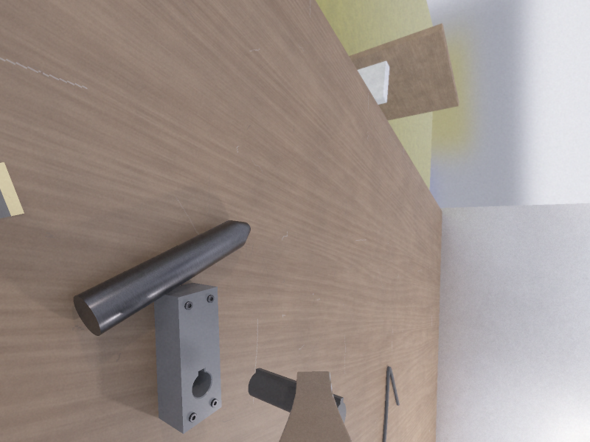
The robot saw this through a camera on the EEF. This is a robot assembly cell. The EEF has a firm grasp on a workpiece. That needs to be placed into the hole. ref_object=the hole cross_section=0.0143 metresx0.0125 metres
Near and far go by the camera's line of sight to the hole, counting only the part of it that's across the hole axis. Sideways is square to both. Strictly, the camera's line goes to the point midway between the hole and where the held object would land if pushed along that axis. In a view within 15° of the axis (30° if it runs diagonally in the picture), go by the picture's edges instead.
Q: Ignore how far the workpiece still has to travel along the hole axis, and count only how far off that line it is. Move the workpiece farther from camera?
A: No
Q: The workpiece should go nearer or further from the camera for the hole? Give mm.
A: Nearer, 7.9 mm.
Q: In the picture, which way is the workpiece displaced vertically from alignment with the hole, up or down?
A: Up
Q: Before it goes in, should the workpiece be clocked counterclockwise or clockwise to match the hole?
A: counterclockwise
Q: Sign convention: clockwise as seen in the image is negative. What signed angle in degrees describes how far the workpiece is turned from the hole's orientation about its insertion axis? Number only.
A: -16
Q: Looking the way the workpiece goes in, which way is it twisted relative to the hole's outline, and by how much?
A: Clockwise, 16°
